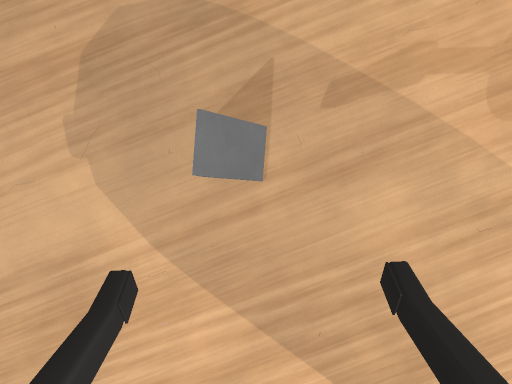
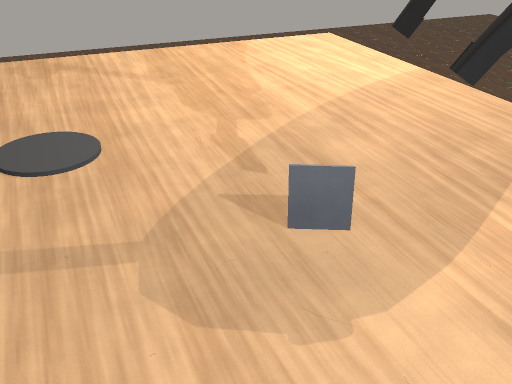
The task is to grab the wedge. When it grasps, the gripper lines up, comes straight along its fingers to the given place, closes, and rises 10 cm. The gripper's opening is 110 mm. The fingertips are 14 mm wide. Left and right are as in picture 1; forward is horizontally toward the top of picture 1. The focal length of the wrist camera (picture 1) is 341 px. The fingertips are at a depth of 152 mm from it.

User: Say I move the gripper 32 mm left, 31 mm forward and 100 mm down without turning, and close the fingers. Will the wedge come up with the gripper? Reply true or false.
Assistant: false

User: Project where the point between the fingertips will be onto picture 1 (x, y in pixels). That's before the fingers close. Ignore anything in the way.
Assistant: (214, 198)

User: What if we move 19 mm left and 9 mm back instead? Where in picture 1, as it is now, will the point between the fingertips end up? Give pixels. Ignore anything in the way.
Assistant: (216, 295)

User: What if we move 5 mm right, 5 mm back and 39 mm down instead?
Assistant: (267, 266)

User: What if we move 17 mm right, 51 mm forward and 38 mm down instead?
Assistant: (288, 166)

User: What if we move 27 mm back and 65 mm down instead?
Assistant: (257, 290)

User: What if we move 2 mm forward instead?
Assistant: (259, 270)

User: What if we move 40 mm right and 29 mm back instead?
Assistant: (347, 341)

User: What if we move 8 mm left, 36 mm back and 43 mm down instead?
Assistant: (244, 318)

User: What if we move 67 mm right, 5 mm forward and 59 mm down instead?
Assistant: (366, 243)
